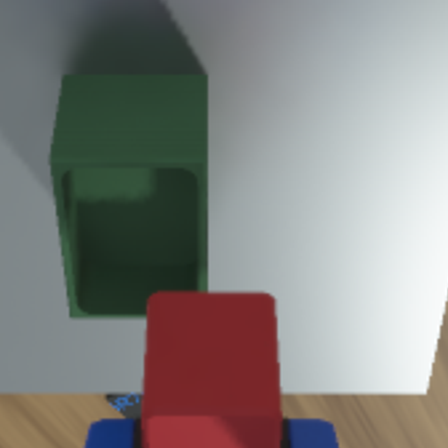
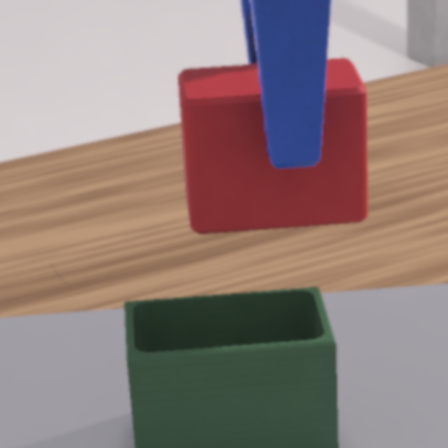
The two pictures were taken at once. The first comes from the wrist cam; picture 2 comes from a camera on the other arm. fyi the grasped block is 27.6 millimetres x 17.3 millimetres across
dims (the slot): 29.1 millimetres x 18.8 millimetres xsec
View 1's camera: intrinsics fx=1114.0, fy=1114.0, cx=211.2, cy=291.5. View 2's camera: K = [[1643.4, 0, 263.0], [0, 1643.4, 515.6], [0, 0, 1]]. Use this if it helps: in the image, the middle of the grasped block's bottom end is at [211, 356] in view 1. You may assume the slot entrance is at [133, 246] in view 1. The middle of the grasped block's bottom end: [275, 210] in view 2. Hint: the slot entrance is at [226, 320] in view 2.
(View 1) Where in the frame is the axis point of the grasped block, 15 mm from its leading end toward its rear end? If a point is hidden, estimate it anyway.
[211, 440]
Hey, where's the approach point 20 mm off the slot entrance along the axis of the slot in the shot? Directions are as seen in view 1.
[126, 348]
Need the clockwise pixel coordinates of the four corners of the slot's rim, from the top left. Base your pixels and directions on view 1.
[59, 167], [197, 167], [199, 314], [77, 314]
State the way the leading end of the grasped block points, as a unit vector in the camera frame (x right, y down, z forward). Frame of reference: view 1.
[0.00, -0.71, 0.70]
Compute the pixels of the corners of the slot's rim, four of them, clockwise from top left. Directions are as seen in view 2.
[132, 303], [312, 289], [326, 338], [134, 353]
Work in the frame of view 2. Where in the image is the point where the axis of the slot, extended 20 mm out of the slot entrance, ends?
[219, 198]
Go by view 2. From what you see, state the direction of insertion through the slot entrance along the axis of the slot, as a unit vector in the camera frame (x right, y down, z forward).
[0.04, 0.85, 0.52]
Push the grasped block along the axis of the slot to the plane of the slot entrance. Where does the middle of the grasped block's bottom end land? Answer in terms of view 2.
[278, 287]
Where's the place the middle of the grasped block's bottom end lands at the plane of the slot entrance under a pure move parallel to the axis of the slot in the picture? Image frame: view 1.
[211, 290]
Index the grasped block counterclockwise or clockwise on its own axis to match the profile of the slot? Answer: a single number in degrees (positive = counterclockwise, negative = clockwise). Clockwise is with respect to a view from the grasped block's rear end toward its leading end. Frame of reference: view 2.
0
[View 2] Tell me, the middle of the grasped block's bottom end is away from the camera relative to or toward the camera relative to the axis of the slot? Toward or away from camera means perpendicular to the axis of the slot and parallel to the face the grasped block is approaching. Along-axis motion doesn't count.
Away
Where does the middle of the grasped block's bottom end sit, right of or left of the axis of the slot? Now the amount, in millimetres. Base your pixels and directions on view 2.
Right, 8.5 mm
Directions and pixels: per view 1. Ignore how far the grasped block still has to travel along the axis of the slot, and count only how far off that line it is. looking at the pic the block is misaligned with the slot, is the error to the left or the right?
to the right
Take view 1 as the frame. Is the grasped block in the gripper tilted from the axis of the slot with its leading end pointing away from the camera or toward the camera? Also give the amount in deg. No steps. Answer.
0°
